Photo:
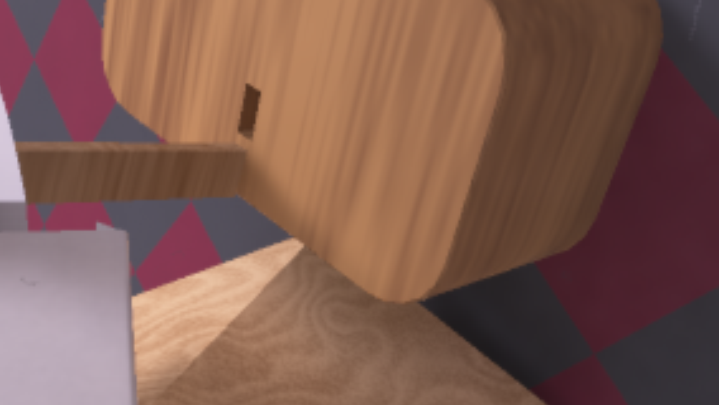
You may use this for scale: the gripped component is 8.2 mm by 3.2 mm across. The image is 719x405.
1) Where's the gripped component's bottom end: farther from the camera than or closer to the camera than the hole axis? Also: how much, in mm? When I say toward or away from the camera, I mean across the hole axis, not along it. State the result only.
Farther, 5.1 mm
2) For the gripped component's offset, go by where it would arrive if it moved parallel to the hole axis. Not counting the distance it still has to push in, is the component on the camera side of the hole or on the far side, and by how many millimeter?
On the far side, 5.1 mm.
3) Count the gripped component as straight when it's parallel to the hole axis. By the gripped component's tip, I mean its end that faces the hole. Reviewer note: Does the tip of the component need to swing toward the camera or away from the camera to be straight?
The tip needs to swing 5.2° toward the camera.
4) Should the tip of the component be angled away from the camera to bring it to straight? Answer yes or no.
no
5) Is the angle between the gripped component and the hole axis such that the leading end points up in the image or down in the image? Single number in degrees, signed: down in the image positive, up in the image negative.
8.5
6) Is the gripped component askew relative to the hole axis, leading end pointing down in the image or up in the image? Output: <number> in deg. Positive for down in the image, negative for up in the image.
8.5
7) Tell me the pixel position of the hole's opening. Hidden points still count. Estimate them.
(249, 112)
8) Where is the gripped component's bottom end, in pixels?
(236, 170)
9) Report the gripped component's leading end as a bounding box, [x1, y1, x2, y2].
[223, 143, 249, 196]
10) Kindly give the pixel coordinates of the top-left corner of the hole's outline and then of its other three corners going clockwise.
(246, 82), (261, 91), (251, 141), (237, 132)
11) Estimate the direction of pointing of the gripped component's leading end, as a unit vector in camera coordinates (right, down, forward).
[0.81, -0.02, 0.59]
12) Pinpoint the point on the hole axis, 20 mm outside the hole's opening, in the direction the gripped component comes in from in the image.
(145, 130)
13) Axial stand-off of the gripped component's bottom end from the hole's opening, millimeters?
0.8 mm
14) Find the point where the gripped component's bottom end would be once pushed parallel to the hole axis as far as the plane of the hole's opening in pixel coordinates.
(240, 169)
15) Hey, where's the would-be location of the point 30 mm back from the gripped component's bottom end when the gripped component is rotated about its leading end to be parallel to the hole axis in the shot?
(77, 203)
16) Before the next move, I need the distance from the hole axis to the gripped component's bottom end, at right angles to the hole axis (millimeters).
10.1 mm
